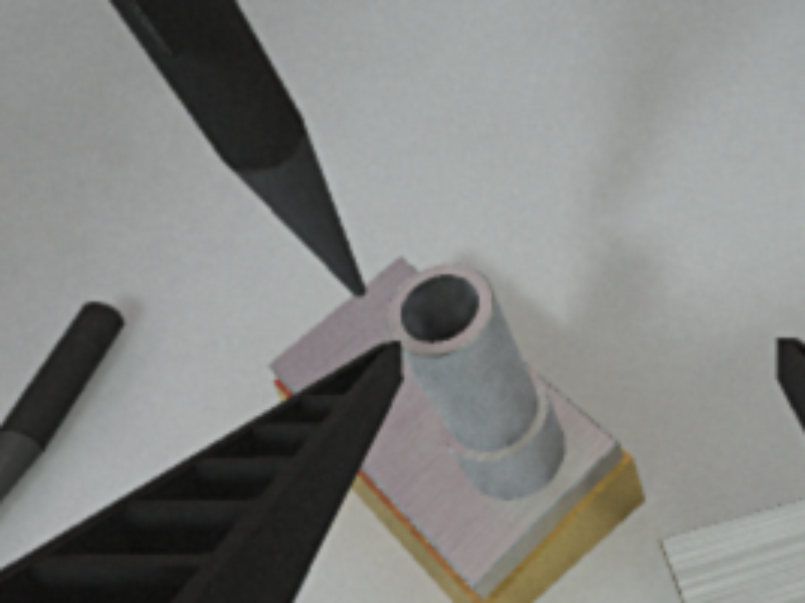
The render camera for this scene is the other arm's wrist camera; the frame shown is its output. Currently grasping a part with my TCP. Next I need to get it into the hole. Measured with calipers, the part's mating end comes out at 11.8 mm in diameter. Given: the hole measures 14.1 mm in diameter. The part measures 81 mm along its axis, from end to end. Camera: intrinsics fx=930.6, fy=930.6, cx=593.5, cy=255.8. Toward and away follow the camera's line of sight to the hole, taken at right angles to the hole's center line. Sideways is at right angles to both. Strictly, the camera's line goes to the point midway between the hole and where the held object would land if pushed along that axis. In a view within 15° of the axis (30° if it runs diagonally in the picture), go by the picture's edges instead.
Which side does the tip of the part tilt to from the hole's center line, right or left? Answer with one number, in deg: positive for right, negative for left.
0
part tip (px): (359, 291)
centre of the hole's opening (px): (439, 307)
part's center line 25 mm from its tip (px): (299, 197)
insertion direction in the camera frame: [0.15, 0.59, 0.80]

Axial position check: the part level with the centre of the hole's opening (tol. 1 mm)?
no
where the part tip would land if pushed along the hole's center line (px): (374, 314)
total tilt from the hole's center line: 0°
